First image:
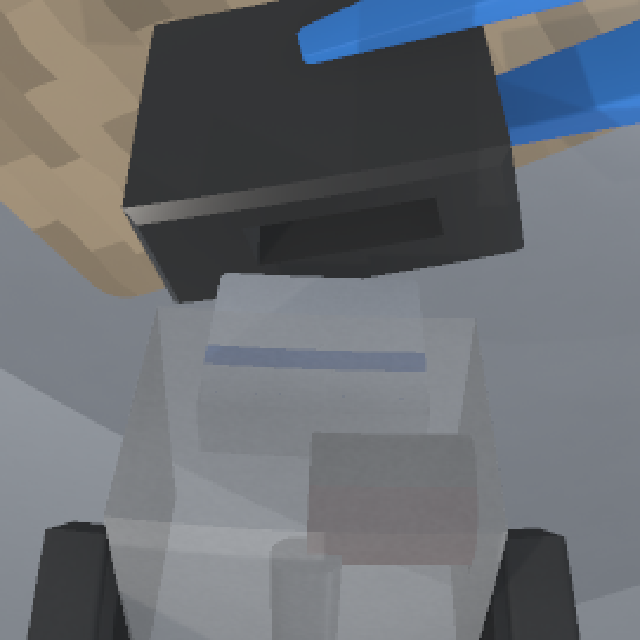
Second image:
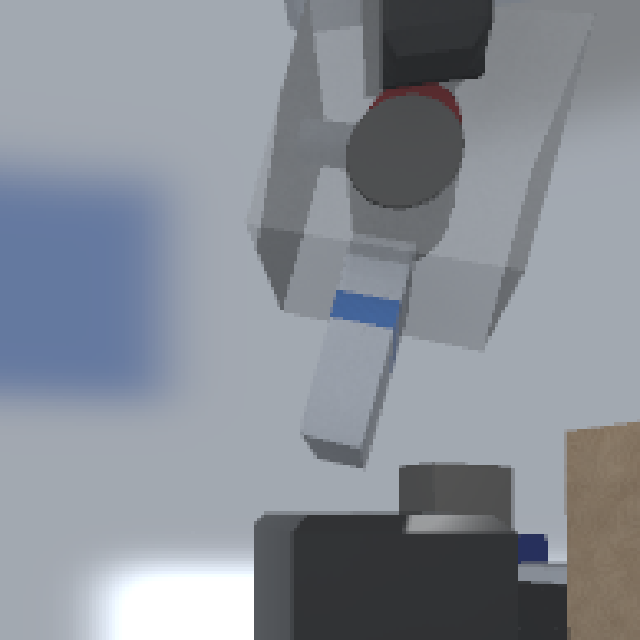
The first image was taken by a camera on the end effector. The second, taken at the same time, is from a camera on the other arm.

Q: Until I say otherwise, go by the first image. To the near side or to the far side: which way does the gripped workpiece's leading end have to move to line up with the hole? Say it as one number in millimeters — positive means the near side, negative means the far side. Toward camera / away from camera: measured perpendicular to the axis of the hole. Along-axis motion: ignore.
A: 4.3
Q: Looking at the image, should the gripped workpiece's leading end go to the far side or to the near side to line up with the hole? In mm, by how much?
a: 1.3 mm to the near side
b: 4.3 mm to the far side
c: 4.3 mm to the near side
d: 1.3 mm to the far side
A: c
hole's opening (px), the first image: (344, 232)
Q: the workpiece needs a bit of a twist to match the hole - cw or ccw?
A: ccw
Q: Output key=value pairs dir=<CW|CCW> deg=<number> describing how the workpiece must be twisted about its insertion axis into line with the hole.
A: dir=CCW deg=14
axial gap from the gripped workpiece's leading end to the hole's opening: 9.3 mm
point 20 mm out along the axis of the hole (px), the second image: (364, 379)
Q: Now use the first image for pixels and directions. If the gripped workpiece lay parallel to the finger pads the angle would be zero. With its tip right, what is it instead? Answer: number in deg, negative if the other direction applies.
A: 2
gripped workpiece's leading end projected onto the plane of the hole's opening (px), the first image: (317, 251)
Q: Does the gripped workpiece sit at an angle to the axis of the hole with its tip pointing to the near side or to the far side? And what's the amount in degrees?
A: 15° to the far side
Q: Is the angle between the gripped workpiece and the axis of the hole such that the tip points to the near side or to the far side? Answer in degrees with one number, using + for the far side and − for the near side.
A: 15
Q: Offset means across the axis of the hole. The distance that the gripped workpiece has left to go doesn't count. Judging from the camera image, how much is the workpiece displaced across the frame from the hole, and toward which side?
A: 4.1 mm toward the left
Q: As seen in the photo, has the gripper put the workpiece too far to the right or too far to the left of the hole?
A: It has put it too far to the left.
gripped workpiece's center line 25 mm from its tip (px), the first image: (313, 415)
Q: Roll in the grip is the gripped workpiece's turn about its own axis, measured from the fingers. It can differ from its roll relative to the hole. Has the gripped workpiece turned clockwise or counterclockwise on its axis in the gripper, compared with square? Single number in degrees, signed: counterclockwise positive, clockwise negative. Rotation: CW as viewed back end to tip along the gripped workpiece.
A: 0
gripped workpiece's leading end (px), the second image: (335, 453)
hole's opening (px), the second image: (364, 513)
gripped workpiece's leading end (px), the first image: (318, 298)
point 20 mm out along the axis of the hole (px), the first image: (349, 340)
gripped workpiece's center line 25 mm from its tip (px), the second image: (377, 299)
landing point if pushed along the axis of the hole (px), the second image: (335, 513)
